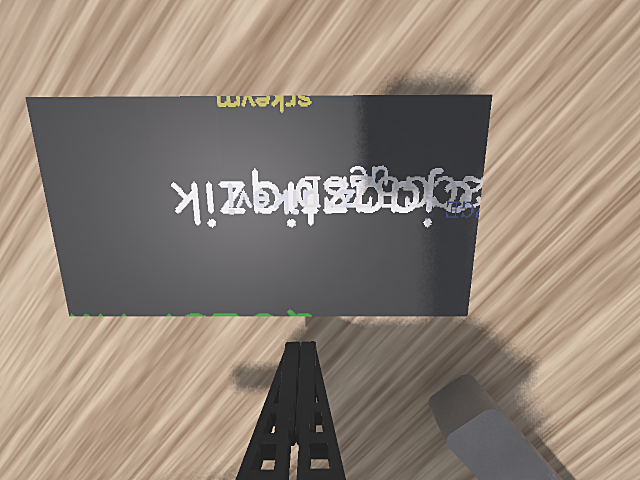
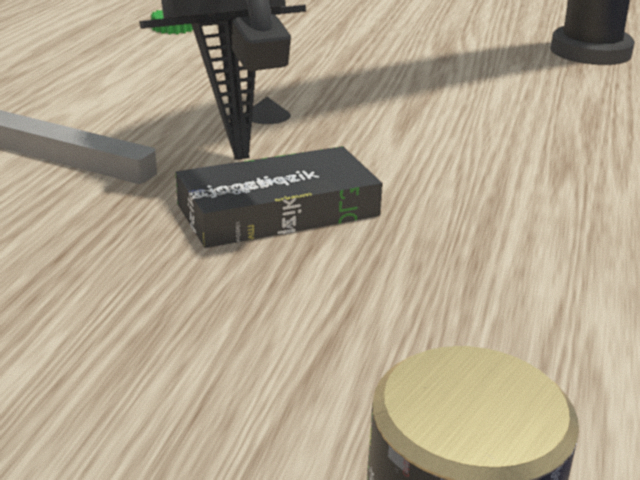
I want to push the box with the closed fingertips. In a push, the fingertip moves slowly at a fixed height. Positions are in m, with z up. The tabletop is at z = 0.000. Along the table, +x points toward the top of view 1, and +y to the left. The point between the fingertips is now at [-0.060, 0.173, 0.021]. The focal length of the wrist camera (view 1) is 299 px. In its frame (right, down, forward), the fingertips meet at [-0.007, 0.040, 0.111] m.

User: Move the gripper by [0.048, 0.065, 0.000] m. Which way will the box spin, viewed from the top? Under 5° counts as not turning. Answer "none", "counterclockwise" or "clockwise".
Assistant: clockwise
